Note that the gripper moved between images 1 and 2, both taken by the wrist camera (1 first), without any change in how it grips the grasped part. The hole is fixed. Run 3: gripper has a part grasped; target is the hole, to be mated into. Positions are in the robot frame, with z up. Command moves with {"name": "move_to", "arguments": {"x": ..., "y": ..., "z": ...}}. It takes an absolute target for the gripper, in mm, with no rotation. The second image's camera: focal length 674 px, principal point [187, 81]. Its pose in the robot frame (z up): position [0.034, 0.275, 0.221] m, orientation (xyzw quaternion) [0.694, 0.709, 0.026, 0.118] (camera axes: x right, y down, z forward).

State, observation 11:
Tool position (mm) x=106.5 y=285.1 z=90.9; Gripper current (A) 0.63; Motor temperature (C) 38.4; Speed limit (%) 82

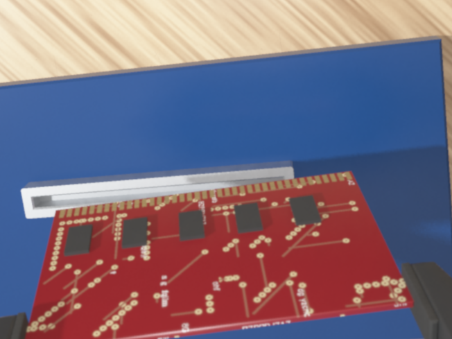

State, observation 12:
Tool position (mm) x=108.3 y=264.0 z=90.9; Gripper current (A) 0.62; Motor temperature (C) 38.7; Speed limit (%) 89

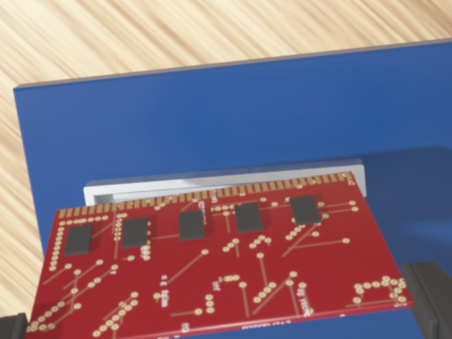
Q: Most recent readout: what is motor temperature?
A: 38.7 C

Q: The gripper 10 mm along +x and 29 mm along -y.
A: {"name": "move_to", "arguments": {"x": 118.3, "y": 235.0, "z": 90.9}}

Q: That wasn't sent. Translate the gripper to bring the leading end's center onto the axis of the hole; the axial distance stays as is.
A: {"name": "move_to", "arguments": {"x": 119.3, "y": 266.5, "z": 90.9}}
